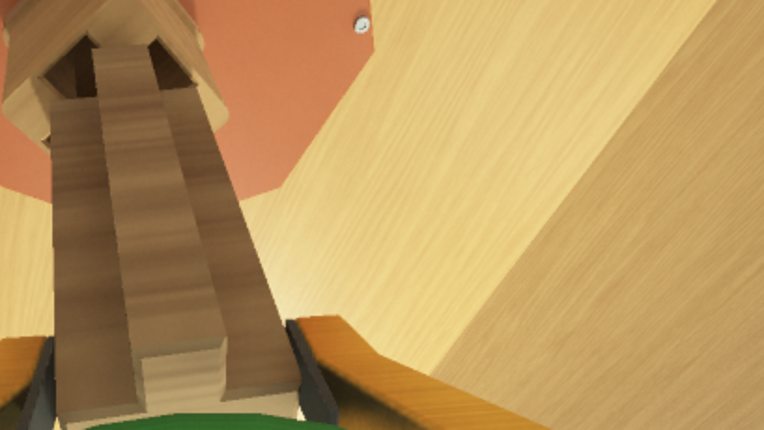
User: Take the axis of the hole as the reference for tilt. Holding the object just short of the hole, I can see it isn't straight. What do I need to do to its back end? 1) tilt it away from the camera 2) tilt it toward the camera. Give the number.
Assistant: 2
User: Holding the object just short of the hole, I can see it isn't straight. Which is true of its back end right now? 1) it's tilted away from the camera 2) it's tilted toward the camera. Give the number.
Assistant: 1
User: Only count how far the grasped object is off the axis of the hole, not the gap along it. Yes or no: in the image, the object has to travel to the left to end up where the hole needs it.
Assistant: Yes
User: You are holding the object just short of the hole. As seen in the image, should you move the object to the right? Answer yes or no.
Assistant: No
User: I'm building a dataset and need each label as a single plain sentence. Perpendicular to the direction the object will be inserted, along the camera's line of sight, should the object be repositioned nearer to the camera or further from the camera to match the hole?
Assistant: It should be repositioned nearer to the camera.
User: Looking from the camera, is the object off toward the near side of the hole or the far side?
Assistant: Far side
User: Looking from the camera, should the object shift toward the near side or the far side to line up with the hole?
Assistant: Near side
